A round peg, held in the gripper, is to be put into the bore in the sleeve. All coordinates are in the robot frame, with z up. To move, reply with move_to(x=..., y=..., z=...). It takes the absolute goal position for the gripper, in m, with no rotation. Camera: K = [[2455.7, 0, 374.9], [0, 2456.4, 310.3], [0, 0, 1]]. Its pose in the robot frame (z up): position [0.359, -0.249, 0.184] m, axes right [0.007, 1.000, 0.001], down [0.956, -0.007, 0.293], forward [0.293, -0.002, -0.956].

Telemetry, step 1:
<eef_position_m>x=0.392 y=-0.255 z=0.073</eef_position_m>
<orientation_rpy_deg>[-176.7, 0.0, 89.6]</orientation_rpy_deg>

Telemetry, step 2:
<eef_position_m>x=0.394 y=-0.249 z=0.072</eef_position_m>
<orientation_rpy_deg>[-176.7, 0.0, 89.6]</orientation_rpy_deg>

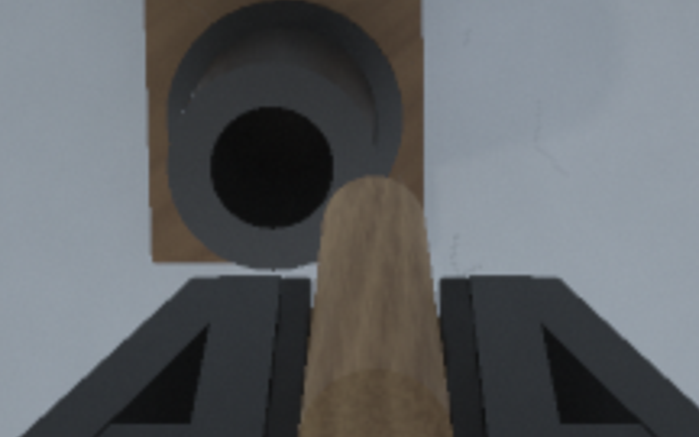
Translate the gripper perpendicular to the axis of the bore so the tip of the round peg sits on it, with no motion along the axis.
move_to(x=0.394, y=-0.256, z=0.072)

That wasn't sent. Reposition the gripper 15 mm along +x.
move_to(x=0.409, y=-0.249, z=0.072)
